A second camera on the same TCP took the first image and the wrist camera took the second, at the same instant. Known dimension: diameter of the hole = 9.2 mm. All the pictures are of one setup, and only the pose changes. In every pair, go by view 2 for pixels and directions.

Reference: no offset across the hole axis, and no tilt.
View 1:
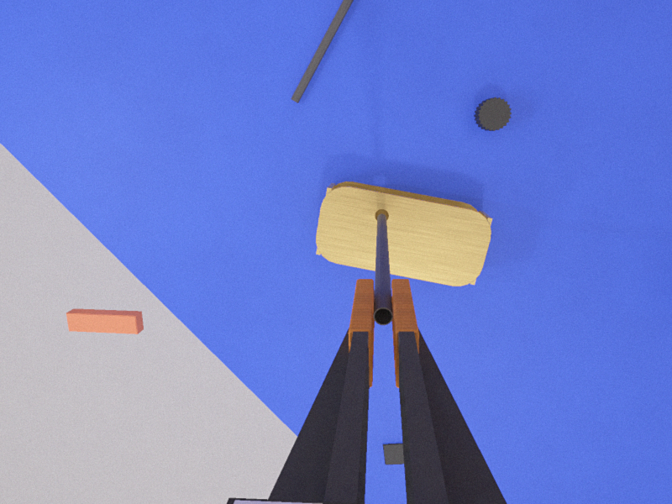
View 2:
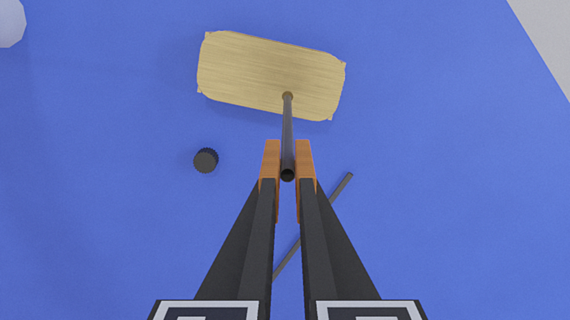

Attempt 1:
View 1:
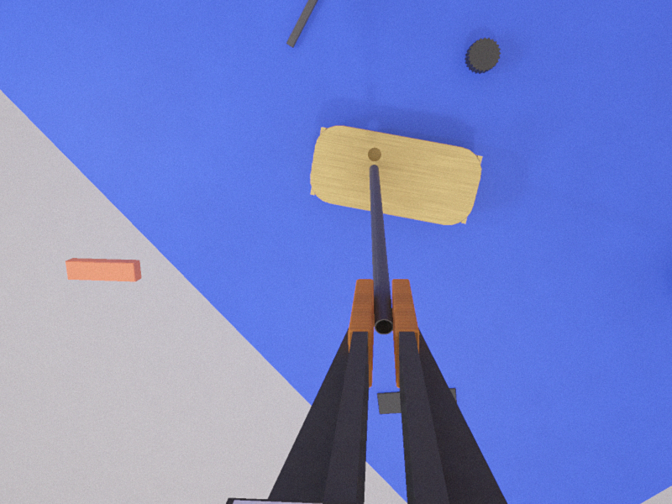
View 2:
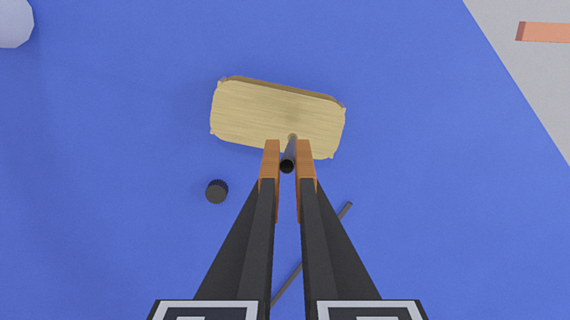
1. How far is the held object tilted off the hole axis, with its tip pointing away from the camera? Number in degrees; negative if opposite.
13
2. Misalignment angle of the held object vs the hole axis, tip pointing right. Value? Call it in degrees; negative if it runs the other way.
1
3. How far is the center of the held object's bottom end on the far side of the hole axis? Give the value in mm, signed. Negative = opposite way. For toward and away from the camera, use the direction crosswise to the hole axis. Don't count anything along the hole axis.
-7.7
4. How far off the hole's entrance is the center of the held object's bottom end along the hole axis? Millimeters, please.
Can't tell exactly at this size: probably 12 to 46 mm. A closer look would help.

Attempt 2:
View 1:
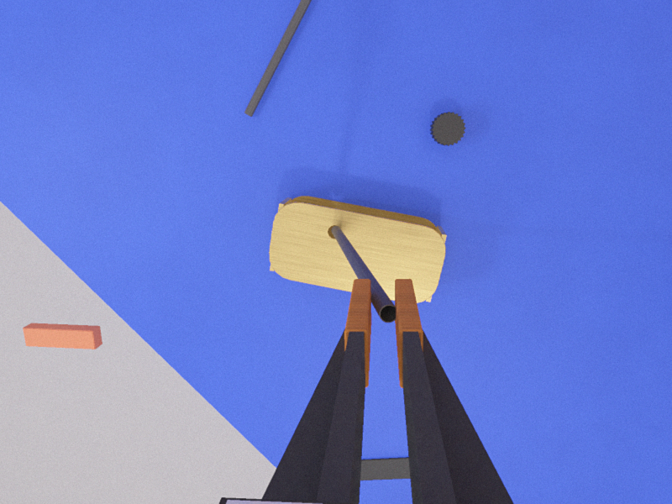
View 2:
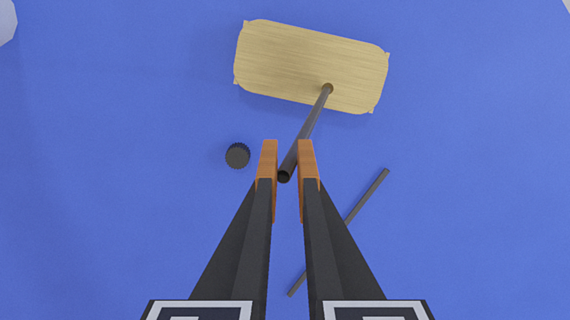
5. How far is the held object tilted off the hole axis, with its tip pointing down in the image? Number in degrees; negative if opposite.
-3
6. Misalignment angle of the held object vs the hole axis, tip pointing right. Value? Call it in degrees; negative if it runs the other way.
11
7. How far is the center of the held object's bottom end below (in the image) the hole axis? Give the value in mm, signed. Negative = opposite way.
1.4
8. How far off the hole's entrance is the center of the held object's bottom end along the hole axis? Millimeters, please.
Can't tell exactly at this size: probably 0 to 15 mm. A closer look would help.

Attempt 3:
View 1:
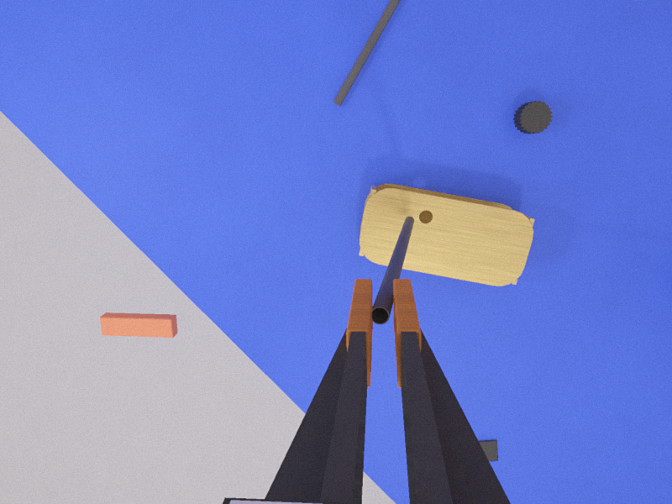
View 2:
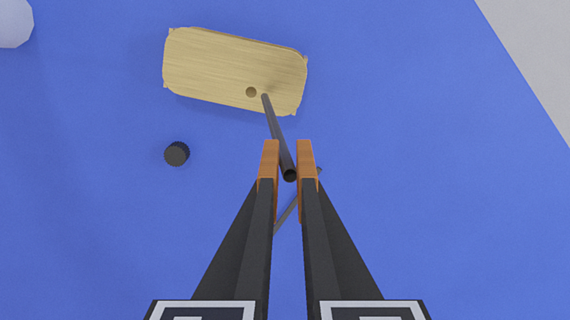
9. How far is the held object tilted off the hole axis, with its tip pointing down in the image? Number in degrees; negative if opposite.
0
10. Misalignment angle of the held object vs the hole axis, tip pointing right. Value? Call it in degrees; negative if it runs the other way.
-8
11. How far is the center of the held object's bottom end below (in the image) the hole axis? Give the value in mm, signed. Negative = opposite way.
0.6
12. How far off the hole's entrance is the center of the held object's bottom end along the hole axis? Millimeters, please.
Can't tell exactly at this size: probably 0 to 32 mm. A closer look would help.

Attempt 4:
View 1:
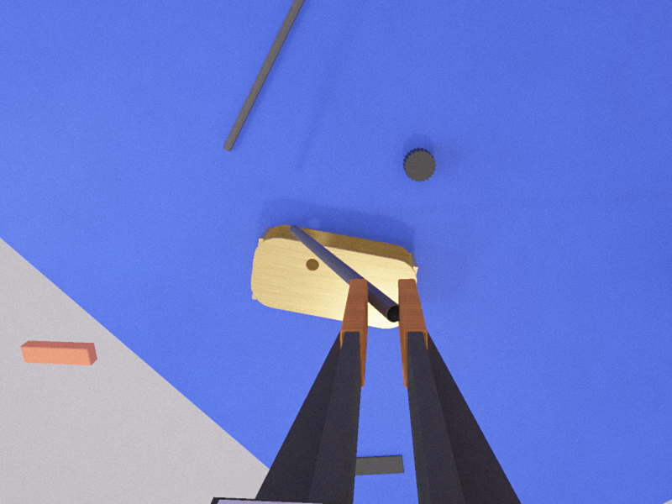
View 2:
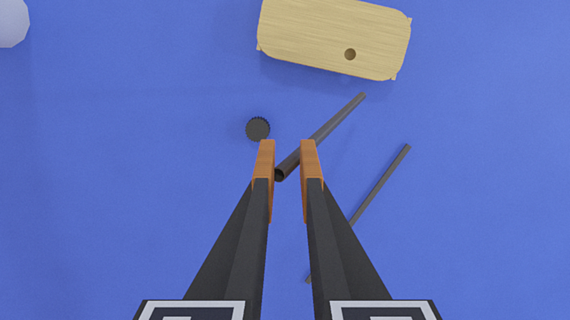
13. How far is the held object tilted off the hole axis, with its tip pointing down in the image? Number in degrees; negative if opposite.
-6
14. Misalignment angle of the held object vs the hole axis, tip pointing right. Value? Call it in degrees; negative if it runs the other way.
21
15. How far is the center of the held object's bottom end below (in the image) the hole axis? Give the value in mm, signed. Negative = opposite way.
30.0
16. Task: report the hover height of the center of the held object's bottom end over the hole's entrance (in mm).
14.7 mm
